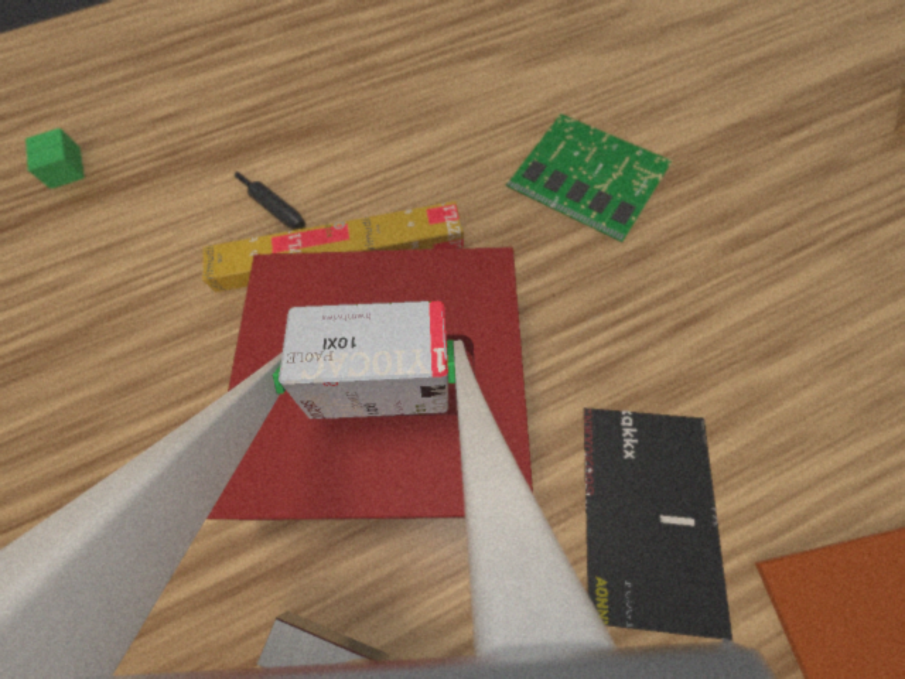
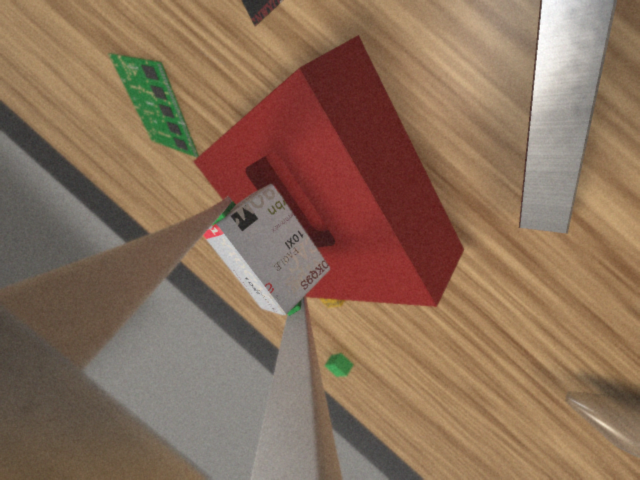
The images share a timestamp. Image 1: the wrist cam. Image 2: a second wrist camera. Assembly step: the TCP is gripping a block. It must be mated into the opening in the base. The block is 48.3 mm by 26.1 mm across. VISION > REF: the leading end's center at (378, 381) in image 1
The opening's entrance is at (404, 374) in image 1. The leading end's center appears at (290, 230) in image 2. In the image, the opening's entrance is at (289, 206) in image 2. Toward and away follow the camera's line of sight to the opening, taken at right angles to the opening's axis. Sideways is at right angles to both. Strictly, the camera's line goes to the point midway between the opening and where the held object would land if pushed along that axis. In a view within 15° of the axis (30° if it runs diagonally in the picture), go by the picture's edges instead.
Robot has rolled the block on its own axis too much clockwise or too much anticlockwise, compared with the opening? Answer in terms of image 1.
anticlockwise

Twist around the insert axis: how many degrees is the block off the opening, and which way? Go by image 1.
3°, counterclockwise

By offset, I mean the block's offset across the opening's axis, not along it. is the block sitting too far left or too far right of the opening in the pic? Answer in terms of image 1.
too far left

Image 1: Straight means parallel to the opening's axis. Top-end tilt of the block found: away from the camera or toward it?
The top end is tilted 5° away from the camera.

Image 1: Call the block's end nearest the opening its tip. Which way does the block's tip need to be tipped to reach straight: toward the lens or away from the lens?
Away from the lens, by 5°.

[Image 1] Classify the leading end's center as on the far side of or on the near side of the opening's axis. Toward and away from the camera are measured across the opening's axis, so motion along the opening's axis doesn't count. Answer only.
Near side

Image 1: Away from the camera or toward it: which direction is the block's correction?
Away from the camera.

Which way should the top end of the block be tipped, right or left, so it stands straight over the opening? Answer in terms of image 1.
It should be tipped left.

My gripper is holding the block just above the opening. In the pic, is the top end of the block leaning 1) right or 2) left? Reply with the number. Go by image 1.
1
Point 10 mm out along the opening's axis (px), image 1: (400, 365)
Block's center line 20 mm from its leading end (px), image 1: (370, 356)
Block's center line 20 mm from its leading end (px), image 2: (260, 256)
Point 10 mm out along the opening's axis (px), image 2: (277, 217)
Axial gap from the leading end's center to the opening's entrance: 1.19 cm
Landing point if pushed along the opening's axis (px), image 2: (305, 215)
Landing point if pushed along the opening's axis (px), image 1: (384, 390)

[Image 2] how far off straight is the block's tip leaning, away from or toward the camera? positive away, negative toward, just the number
-6°

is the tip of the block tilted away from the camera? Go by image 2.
no

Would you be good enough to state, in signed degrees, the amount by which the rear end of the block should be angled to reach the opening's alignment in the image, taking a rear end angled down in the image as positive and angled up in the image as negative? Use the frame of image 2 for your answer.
+4°

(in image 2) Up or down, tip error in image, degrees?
Down 4°
